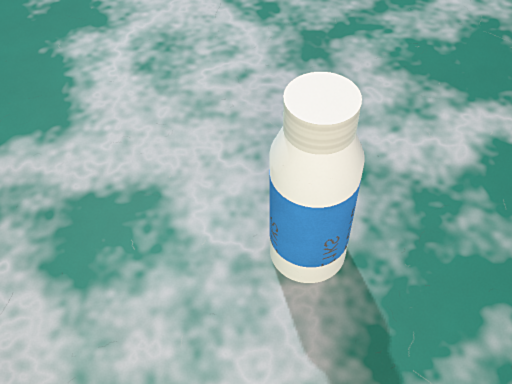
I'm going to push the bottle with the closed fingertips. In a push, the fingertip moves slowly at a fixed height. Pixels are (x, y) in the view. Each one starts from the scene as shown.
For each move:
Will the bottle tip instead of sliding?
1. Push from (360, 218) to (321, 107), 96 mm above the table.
Yes
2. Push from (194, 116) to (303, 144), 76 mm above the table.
Yes
